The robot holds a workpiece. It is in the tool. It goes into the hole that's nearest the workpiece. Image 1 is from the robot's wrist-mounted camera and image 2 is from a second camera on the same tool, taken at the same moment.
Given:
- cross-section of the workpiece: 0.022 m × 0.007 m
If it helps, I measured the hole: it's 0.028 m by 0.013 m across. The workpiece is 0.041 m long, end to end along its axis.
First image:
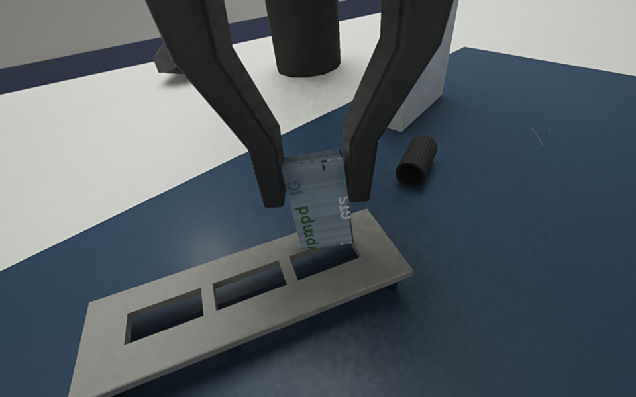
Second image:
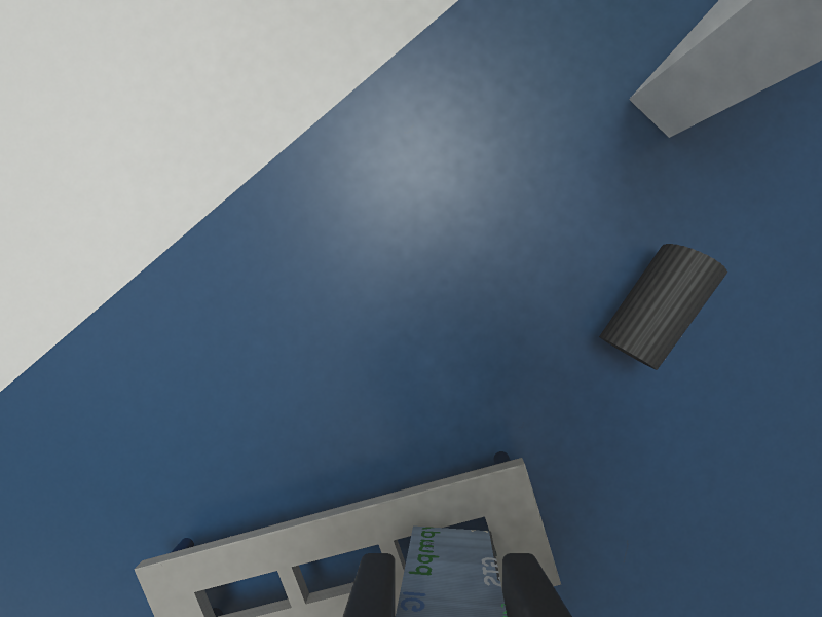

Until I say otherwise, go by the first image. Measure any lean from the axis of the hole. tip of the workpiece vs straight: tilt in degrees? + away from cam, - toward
-9.7°
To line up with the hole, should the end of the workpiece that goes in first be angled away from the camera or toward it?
away
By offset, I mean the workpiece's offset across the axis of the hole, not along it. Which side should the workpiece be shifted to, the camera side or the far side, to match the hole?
The camera side, 5.0 mm.
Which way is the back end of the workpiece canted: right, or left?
It's canted left.
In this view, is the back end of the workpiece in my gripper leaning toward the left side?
Yes
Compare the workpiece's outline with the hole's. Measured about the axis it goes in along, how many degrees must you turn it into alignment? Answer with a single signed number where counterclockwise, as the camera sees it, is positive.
+17.6 degrees
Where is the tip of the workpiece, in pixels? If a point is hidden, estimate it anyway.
[327, 242]
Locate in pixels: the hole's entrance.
[324, 256]
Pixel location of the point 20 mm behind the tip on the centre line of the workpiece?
[320, 203]
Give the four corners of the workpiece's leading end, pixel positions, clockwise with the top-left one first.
[304, 241], [350, 235], [352, 243], [303, 250]
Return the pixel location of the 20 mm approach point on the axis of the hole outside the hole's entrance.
[320, 223]
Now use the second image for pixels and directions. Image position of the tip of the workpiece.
[451, 539]
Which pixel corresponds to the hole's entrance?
[445, 548]
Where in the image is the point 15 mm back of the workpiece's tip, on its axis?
[451, 573]
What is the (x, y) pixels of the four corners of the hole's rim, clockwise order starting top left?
[393, 540], [484, 516], [497, 556], [406, 578]
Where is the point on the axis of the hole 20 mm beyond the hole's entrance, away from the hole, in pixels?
[448, 609]
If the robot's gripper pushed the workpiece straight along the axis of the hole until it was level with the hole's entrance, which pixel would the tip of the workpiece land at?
[451, 532]
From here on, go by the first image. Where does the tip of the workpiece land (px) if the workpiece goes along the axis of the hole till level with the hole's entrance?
[327, 246]
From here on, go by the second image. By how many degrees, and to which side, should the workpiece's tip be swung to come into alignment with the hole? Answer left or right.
2.8 degrees, left
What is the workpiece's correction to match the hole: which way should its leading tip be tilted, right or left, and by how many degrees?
Left, 2.8 degrees
